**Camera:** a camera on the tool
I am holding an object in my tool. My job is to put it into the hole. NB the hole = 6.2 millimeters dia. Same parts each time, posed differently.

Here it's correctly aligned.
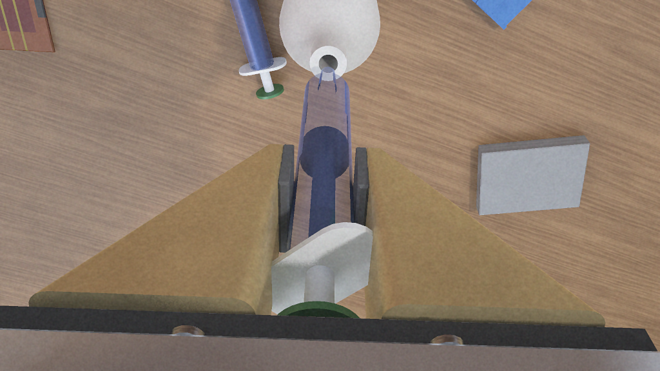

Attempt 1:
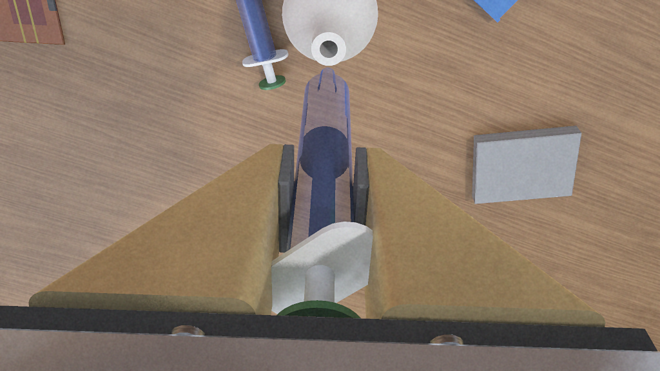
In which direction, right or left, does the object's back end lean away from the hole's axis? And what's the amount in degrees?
0°
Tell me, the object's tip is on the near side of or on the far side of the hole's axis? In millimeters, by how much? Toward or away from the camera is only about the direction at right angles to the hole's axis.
0 mm
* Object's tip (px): (327, 74)
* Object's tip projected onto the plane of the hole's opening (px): (328, 49)
